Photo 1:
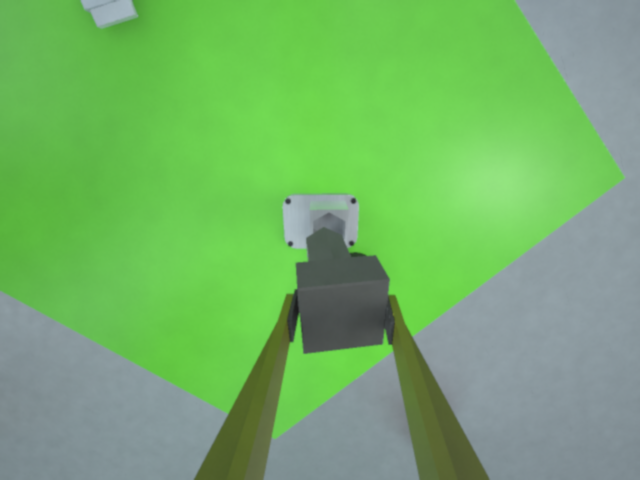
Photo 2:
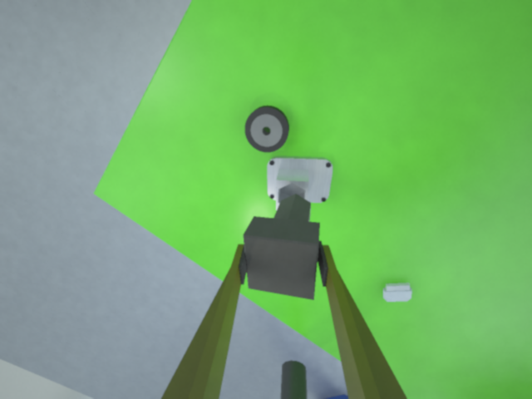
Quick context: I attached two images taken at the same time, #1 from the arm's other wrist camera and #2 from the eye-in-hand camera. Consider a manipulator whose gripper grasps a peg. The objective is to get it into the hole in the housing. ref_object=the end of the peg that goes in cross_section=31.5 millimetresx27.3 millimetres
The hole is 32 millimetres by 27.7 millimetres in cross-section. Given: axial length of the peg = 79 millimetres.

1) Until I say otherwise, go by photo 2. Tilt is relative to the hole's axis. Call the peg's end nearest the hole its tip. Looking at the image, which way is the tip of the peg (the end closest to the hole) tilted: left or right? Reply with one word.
right
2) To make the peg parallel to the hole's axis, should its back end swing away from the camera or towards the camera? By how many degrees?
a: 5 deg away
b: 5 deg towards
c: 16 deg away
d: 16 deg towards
a
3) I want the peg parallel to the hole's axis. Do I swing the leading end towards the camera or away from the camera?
towards
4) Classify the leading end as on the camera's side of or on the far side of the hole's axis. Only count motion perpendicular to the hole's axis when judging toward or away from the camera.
camera's side
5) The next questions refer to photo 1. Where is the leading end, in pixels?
[324, 245]
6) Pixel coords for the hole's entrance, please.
[328, 230]
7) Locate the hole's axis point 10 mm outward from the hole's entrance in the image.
[329, 234]
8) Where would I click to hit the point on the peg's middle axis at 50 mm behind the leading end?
[334, 285]
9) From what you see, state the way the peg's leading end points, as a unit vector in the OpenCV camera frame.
[-0.11, -0.46, 0.88]
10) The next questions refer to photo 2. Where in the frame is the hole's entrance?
[291, 196]
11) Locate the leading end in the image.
[295, 209]
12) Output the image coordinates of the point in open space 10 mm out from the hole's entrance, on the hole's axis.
[291, 201]
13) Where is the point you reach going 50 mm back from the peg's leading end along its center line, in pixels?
[286, 241]
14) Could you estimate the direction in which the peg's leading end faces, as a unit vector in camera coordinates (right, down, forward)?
[0.24, -0.43, 0.87]
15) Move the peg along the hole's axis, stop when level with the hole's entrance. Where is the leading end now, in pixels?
[296, 195]
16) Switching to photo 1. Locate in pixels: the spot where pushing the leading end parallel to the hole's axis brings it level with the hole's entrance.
[323, 232]
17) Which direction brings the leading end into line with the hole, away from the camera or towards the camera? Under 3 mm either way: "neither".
neither
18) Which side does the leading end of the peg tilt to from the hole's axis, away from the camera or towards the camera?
towards
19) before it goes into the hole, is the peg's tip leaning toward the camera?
yes
